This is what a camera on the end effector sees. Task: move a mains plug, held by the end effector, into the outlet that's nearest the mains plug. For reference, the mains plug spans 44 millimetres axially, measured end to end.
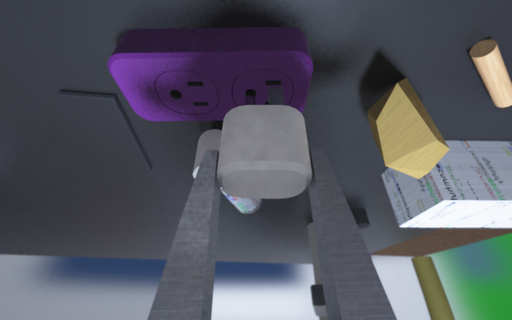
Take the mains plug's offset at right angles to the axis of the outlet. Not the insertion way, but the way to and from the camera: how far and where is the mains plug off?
4.6 mm too close to the camera
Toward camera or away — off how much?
4.6 mm toward the camera.
